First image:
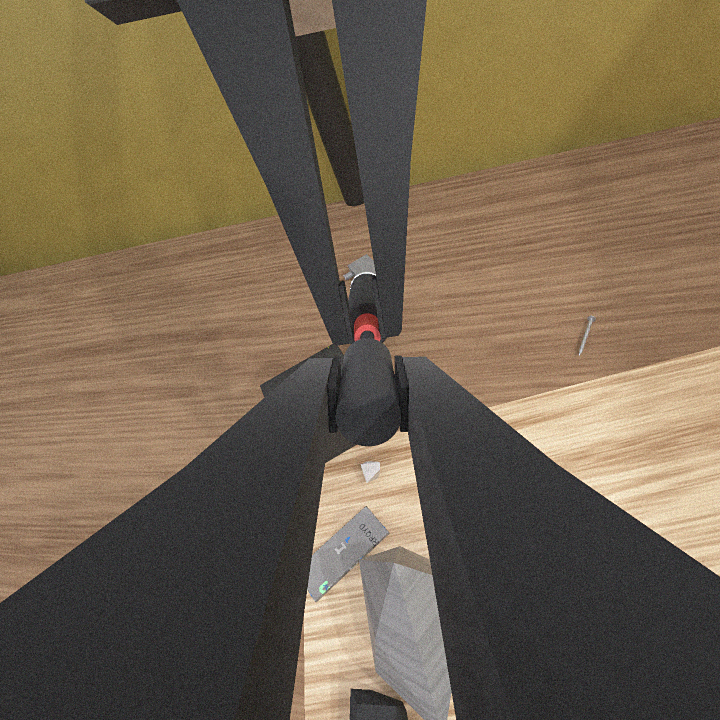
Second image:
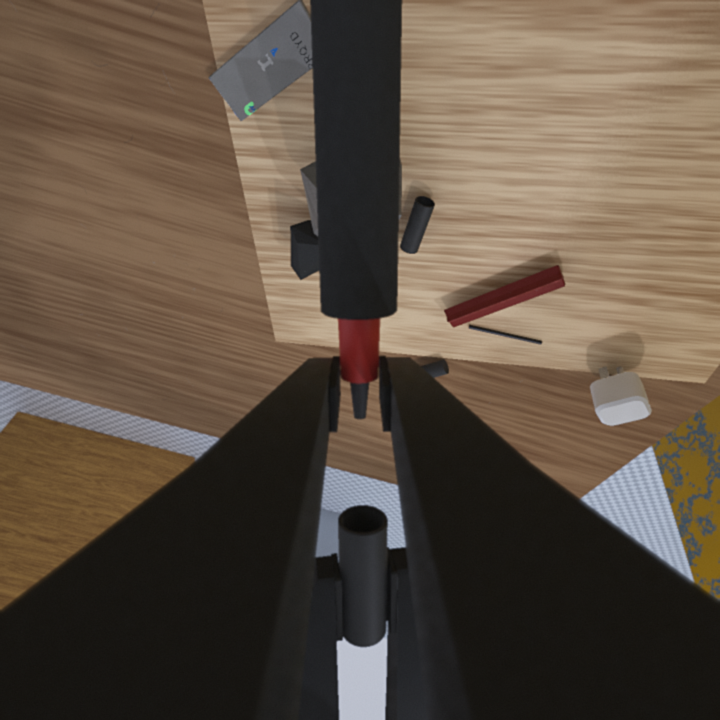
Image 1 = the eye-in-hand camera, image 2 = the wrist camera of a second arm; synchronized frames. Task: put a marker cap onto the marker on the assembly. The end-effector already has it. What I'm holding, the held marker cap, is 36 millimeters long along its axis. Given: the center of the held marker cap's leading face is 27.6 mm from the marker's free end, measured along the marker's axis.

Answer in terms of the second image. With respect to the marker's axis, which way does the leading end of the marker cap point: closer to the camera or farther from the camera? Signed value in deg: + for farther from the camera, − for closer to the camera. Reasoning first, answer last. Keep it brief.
Leading end at x=362, y=518
30 mm back along its center line: x=363, y=609
If it were straight, that would be at x=363, y=609
The difference has a component of 0.0 px closer to the camera
At about 2.84 px/mm, that's 0.0 / 2.84 = 0.0 mm
Its rear end leans asin(0.0 / 30) = 0° that way
So: 0
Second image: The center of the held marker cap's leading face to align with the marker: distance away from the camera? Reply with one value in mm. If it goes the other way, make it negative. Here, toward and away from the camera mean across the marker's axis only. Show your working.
The second image: leading end at x=362, y=518, marker at x=359, y=417
The first image: leading end at x=367, y=361, marker at x=367, y=345
Let g be the gap along the axis, d the offset away from the second image's camera, and s the offset to the right in the second image
s ≈ 0.5 mm
In the second image it looks 26.7 mm out along the axis: 0.91 g - 0.41 d = 26.7
In the first image it looks 4.2 mm out along the axis: 0.28 g + 0.95 d - 0.15 s = 4.2
Solving: g = 27.7 mm, d = -3.7 mm
So: 3.7
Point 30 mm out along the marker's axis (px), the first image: x=368, y=376
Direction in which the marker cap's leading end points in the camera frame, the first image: [0.01, -0.31, 0.95]
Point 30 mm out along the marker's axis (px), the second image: x=360, y=518
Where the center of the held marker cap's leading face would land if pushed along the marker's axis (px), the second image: x=362, y=423
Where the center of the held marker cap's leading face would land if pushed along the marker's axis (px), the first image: x=367, y=335
